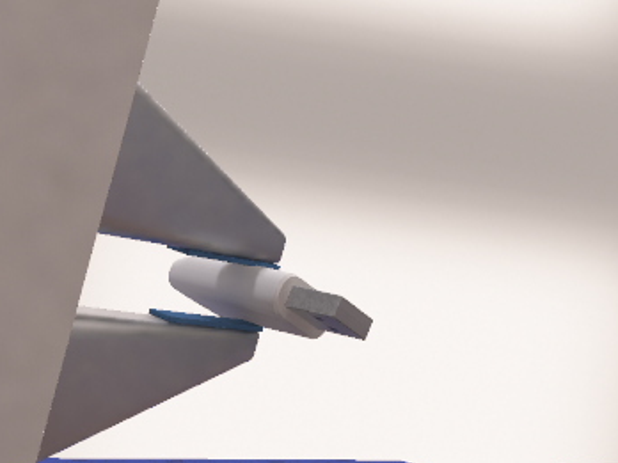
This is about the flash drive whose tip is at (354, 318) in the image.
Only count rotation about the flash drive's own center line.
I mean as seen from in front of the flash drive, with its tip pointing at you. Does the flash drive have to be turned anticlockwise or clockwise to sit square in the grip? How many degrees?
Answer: 18° anticlockwise
